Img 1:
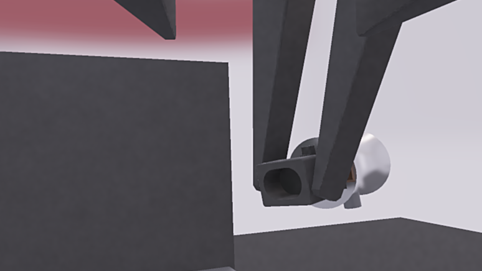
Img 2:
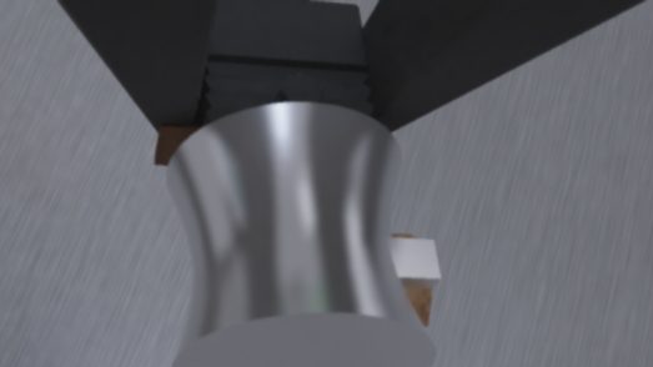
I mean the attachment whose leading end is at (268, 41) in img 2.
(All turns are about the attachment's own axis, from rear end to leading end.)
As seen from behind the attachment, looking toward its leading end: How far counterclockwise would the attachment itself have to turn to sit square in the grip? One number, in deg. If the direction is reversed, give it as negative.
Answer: +7
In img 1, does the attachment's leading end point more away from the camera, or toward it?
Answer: Toward
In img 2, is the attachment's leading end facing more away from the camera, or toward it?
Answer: Away
